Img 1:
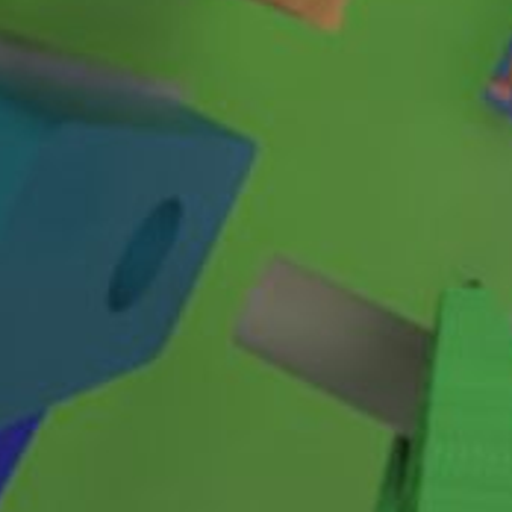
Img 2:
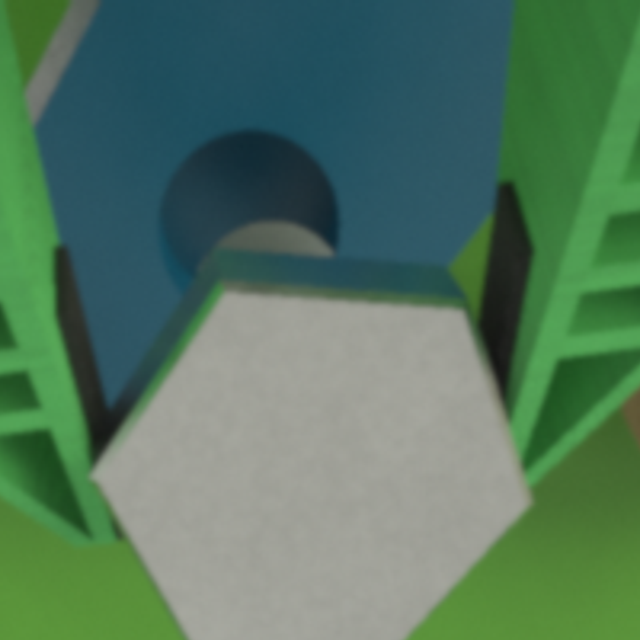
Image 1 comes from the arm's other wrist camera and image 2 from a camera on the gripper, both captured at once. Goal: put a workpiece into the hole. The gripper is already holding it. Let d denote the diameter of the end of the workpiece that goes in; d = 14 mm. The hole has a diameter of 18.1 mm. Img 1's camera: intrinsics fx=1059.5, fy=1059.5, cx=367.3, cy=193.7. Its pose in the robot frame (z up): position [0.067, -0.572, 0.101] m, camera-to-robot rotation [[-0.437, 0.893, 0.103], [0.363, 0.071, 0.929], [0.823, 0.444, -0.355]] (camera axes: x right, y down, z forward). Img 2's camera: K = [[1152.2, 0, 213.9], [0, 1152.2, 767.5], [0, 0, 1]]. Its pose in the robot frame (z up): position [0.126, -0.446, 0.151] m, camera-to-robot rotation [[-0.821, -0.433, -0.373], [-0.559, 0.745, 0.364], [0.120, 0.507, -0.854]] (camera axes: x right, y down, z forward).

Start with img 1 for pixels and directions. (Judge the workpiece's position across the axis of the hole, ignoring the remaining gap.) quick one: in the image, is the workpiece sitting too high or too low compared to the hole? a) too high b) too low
a
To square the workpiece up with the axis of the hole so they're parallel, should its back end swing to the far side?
Yes
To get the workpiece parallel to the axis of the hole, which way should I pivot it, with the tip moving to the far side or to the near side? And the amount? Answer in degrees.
Near side, 2°
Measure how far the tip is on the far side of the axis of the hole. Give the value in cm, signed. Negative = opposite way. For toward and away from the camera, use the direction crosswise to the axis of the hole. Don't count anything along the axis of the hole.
0.01
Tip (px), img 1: x=258, y=299
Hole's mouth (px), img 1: x=146, y=255
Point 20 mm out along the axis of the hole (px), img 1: x=270, y=322
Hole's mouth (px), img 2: x=248, y=232
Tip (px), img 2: x=268, y=306
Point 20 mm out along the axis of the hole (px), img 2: x=255, y=299
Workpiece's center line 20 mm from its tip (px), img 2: x=290, y=392
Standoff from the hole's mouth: 1.70 cm
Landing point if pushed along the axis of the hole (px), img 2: x=261, y=248
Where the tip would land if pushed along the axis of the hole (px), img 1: x=153, y=242
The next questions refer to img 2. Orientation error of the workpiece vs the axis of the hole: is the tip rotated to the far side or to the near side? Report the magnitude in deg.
0°
